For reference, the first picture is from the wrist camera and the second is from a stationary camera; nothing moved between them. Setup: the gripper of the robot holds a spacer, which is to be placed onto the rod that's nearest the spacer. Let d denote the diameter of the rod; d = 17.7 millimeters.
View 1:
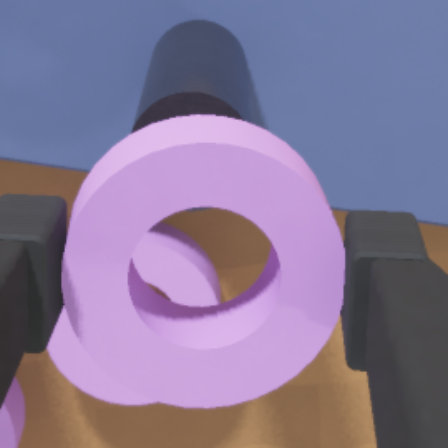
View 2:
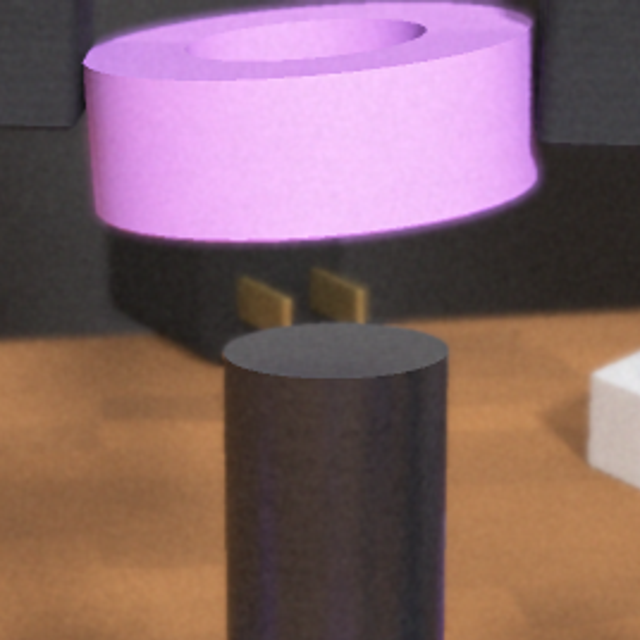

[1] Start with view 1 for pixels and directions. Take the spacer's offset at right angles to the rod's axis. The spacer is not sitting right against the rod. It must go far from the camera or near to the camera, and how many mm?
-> Near to the camera, by 8.9 mm.

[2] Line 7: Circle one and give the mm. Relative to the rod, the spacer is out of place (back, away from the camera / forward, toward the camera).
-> Back, away from the camera, 8.9 mm

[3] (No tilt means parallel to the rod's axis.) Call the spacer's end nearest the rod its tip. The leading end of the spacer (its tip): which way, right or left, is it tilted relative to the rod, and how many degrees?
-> Left, 3°

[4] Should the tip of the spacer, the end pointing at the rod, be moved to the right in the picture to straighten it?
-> Yes

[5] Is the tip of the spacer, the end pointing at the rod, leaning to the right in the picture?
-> No

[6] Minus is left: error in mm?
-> 2.2 mm

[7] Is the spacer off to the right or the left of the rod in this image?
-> The right

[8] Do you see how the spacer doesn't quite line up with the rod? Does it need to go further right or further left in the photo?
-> It needs to go further left.
